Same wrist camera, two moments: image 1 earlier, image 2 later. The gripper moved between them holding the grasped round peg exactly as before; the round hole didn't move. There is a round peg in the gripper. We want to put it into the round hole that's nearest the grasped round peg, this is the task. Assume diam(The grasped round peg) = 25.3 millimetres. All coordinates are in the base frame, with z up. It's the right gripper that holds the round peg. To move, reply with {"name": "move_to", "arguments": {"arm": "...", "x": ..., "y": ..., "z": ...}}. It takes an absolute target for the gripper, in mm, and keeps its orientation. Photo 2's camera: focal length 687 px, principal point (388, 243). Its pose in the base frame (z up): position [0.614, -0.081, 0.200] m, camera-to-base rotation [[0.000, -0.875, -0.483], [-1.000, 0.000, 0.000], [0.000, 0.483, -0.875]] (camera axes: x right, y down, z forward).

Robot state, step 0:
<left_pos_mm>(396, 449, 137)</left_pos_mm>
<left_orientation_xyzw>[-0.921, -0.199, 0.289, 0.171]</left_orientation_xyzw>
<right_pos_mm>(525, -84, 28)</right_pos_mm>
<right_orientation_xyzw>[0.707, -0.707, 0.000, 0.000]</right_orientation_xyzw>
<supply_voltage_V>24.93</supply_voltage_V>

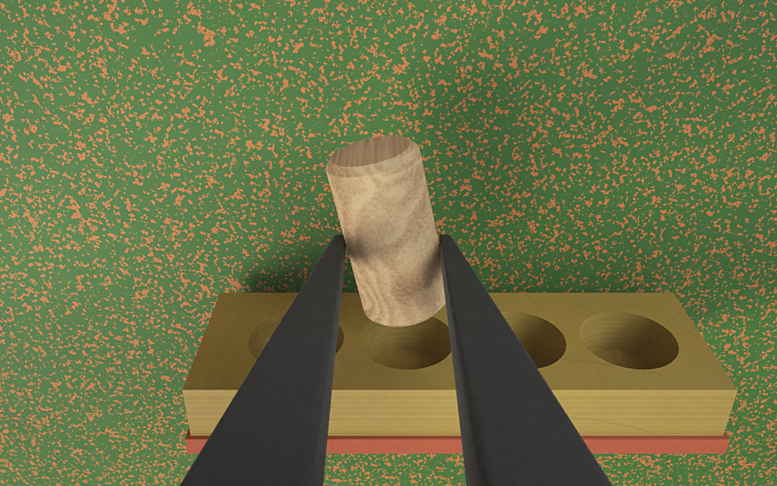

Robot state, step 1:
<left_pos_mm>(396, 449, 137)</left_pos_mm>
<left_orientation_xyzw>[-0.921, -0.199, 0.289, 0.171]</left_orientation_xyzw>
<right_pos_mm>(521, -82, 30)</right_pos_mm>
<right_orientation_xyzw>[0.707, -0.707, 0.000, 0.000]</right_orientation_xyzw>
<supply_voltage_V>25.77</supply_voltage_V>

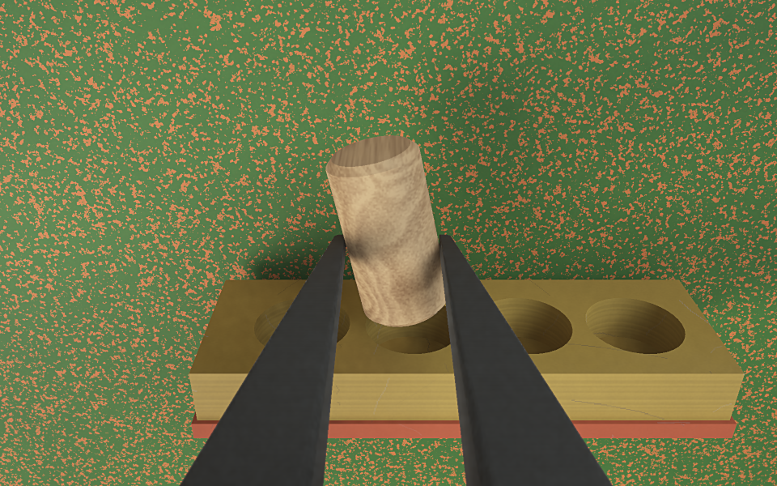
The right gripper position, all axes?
(521, -82, 30)
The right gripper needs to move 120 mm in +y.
{"name": "move_to", "arguments": {"arm": "right", "x": 521, "y": 38, "z": 30}}
